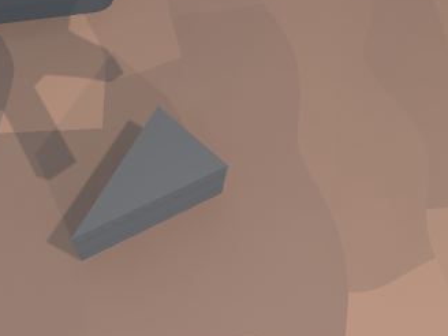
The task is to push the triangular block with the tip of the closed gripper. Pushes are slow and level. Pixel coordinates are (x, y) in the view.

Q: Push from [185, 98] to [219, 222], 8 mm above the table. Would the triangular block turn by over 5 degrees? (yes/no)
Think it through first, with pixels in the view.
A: In the view, it goes mostly down.
The center of mass is at [155, 181].
The push's line passes right of the center of mass.
Pushing down, right of the center of mass, turns it clockwise.
Answer: yes
